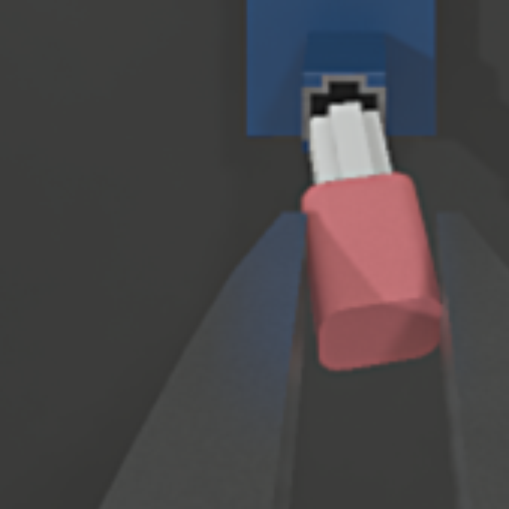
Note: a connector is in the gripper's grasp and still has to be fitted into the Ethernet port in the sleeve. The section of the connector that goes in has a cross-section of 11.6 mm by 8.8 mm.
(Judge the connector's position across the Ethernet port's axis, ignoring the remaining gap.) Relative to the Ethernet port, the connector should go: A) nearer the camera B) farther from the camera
A
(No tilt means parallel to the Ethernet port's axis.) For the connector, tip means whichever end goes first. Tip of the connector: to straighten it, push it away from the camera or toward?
Away
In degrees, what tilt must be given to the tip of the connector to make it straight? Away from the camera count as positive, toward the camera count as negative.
+19.1°
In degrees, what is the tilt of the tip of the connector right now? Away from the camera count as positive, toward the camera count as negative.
-19.1°
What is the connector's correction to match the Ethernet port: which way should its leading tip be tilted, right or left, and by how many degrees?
Right, 10.5 degrees
